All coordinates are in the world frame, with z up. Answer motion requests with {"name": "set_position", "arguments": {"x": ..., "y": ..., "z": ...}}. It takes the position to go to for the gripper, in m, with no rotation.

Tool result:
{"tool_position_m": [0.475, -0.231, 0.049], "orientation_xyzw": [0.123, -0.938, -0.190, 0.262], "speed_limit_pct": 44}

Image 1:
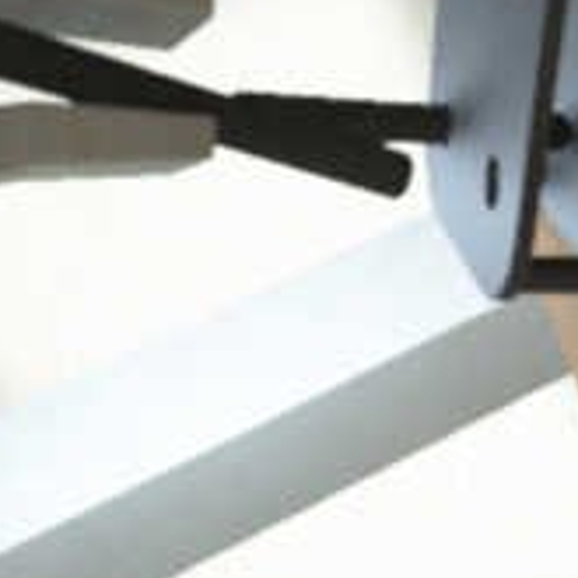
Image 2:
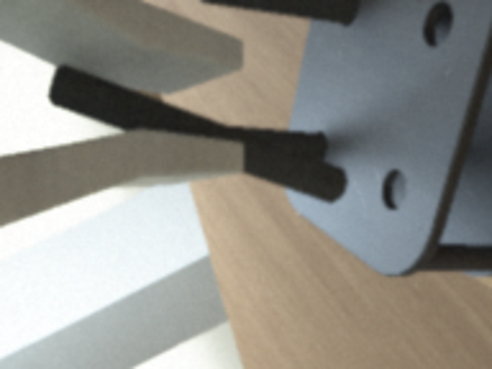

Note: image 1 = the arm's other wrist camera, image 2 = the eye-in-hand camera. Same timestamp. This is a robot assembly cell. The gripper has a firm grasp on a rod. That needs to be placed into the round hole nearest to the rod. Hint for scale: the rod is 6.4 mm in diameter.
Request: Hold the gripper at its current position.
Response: {"name": "set_position", "arguments": {"x": 0.475, "y": -0.231, "z": 0.049}}
